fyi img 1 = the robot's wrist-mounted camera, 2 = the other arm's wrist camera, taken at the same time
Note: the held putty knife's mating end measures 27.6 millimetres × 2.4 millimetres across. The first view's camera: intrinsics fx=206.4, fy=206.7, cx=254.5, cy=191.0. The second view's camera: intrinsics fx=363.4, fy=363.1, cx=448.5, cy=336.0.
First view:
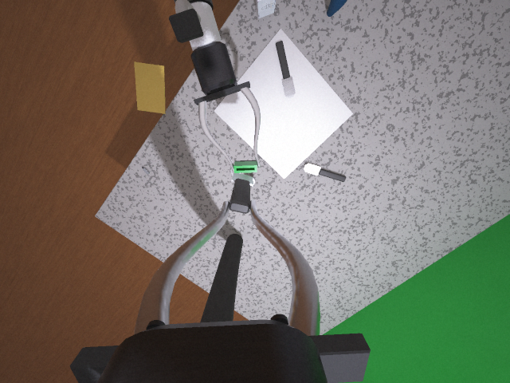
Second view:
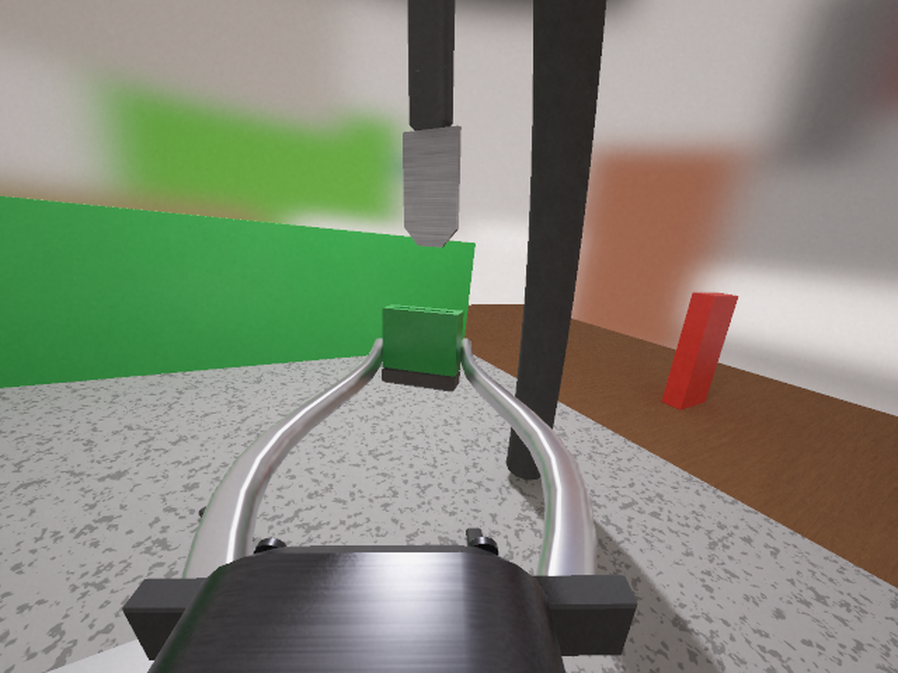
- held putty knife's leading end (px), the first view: (243, 174)
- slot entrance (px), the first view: (245, 169)
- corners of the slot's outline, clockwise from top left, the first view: (236, 168), (254, 167), (254, 170), (236, 170)
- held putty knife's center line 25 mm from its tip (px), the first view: (242, 178)
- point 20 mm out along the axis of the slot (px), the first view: (245, 172)
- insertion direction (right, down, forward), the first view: [-0.02, -0.37, 0.93]
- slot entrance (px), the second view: (423, 309)
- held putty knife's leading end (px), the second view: (430, 246)
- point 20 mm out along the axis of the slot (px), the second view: (424, 266)
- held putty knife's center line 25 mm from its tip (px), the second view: (430, 187)
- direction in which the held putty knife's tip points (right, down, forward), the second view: [-0.02, 0.95, 0.31]
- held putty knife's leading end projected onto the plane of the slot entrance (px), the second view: (428, 309)
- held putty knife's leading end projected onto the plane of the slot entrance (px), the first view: (243, 169)
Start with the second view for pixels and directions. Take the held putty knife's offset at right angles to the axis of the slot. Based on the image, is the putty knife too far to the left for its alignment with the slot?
No
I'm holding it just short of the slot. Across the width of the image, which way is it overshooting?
To the right.
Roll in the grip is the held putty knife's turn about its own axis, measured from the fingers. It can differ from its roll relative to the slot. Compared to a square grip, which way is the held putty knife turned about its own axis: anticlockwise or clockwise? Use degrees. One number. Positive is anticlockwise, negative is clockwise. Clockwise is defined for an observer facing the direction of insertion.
-16
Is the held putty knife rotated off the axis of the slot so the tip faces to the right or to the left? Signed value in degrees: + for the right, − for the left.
2
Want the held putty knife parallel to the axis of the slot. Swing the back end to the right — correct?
yes
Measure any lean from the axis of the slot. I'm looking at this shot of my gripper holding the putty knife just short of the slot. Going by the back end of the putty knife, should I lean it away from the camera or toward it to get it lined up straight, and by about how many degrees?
Away from the camera, 4°
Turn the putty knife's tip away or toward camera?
toward
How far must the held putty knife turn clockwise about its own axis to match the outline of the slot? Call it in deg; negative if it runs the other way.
-16
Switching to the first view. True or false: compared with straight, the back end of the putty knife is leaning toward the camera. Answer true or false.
true
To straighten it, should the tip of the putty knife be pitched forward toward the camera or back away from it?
The tip should be pitched forward toward the camera.
